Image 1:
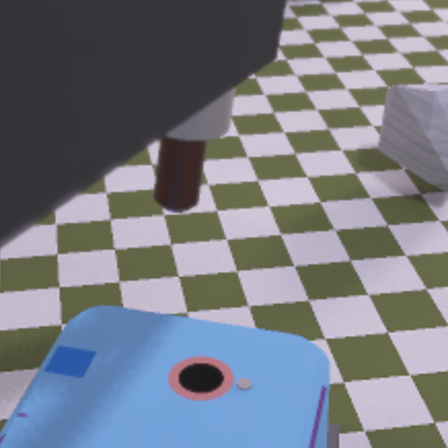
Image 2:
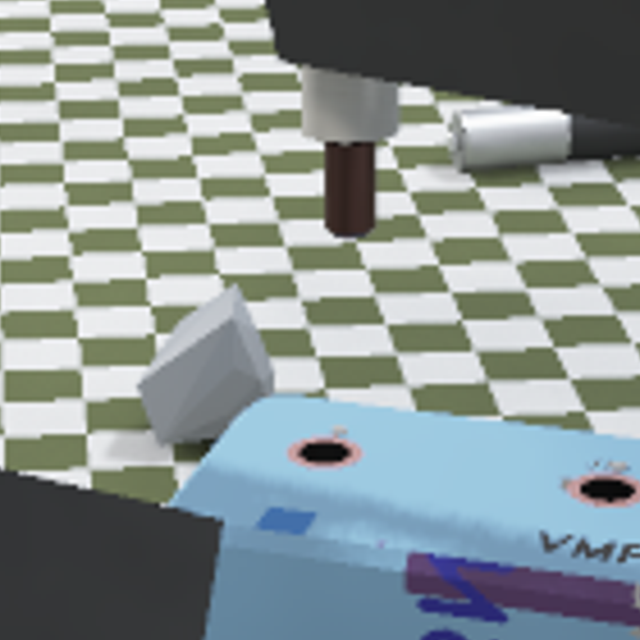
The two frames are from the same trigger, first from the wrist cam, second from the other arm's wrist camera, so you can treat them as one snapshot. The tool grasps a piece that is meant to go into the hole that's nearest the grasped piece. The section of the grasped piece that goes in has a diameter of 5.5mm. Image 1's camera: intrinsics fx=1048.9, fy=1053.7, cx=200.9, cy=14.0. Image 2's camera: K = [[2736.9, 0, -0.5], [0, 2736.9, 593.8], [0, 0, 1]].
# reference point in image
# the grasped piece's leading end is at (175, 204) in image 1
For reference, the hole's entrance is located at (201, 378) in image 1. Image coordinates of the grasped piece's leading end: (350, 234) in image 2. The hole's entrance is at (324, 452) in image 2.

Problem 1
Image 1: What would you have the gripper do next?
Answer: Swing the piece's upper end 7° left, pivoting on its tip. Move the piece 3 mm right and 3 mm to the far side. Then guide it straight in.
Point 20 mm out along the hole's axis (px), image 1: (201, 245)
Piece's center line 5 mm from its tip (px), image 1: (180, 166)
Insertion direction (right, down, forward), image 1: [0.00, 0.94, 0.34]
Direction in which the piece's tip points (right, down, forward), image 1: [-0.12, 0.94, 0.32]
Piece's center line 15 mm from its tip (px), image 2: (350, 95)
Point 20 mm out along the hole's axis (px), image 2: (326, 287)
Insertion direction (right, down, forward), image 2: [0.04, 0.88, 0.47]
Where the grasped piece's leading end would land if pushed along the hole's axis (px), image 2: (346, 465)
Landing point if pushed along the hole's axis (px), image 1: (177, 391)
